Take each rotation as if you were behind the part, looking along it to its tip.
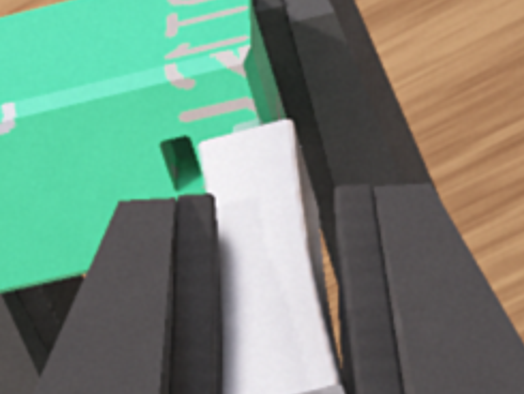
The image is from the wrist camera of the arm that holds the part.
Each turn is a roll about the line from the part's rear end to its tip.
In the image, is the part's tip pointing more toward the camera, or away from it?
away
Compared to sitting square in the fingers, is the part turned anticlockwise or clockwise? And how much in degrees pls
12 degrees anticlockwise
